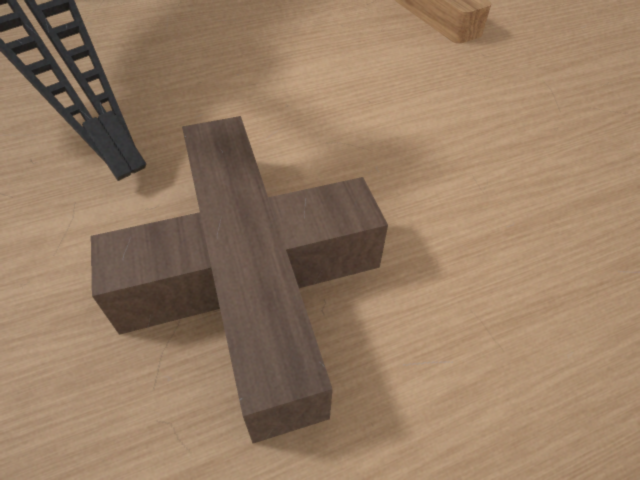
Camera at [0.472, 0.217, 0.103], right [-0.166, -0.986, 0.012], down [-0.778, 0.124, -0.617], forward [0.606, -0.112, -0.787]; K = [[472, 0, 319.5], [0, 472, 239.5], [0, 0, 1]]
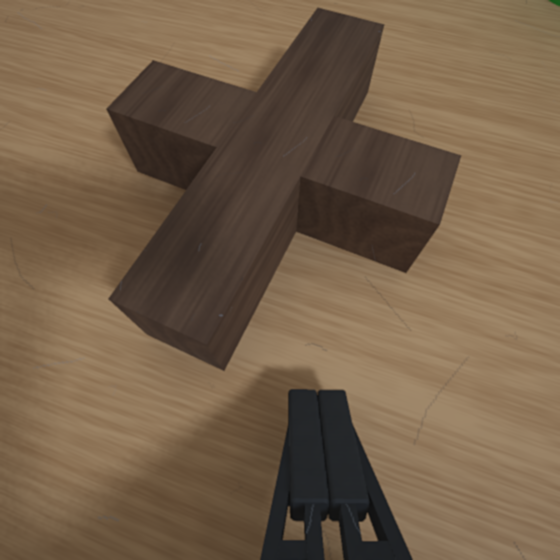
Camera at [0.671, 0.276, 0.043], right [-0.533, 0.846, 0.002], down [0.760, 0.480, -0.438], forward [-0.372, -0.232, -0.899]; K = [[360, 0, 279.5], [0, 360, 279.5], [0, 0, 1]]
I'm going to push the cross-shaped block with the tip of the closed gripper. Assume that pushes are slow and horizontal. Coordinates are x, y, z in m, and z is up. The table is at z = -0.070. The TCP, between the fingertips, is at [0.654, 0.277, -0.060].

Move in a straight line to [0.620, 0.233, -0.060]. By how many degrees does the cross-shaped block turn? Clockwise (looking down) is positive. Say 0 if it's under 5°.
14

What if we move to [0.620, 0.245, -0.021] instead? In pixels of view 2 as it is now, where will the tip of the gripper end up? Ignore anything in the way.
[282, 167]
